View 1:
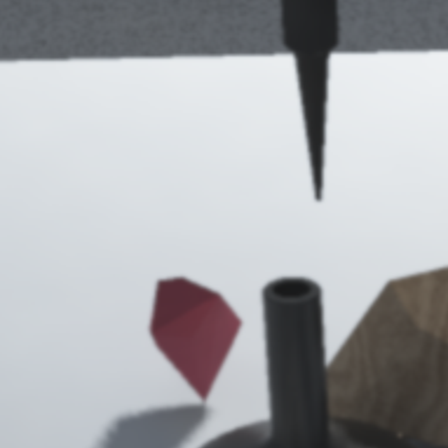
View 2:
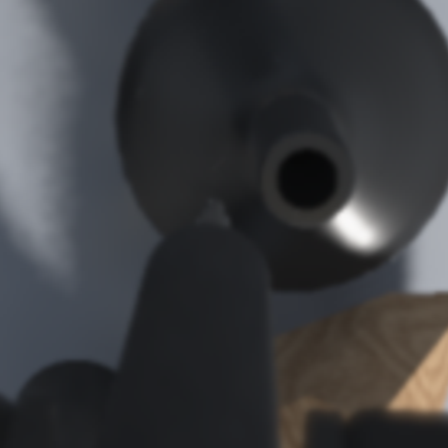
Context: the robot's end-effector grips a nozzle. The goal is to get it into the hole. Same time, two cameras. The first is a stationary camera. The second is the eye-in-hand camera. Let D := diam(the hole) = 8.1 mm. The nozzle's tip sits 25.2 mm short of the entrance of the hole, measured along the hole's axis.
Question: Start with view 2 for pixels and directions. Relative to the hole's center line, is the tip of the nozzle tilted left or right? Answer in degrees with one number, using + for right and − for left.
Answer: 1
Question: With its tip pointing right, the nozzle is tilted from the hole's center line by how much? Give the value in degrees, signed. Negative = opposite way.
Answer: 1
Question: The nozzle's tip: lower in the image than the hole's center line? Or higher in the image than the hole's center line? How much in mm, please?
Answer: Higher, 2.1 mm
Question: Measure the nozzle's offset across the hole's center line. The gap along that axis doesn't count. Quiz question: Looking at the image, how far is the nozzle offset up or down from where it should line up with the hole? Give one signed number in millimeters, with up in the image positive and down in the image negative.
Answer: +2.1 mm
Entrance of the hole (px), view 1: (291, 289)
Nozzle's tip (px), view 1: (318, 199)
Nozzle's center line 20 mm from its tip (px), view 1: (314, 109)
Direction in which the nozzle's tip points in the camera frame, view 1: [-0.05, 0.83, 0.55]
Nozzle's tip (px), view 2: (214, 205)
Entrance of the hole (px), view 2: (307, 179)
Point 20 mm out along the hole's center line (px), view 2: (317, 212)
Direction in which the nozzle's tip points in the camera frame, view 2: [-0.05, -0.31, 0.95]
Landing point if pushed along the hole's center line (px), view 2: (215, 164)
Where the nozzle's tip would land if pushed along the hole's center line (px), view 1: (324, 309)
